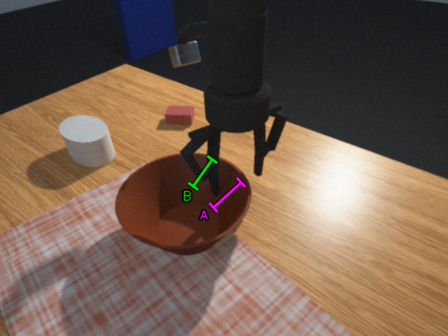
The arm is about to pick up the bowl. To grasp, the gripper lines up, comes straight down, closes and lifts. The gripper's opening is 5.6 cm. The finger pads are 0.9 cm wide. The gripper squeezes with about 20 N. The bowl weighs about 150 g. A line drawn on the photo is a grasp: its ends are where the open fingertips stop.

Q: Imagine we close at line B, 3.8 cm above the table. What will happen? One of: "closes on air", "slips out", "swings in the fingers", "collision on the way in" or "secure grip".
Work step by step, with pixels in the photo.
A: Open fingertips: (193, 186) and (212, 159)
Way in: clear.
The fingers overlap it by 2.0 cm from their tips.
Width at the pads: 1.6 cm
Once gripped, the pads press on it about 15° from head-on.
Weight: about 150 g
Center of mass: (187, 213), 6.5 cm horizontally from the middle of where it's gripped
That's more twist than the pads can resist.
Answer: swings in the fingers
